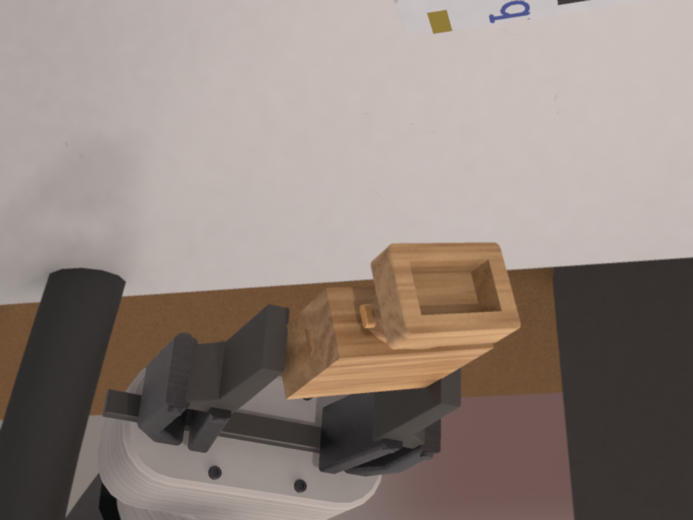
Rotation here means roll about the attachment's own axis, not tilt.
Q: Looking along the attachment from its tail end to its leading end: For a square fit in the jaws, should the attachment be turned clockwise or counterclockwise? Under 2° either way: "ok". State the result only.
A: counterclockwise
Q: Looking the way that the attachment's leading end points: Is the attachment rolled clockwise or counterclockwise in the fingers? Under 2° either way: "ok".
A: clockwise
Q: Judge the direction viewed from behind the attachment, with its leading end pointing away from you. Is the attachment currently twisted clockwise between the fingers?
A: yes
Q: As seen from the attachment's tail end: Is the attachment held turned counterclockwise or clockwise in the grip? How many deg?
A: 15° clockwise
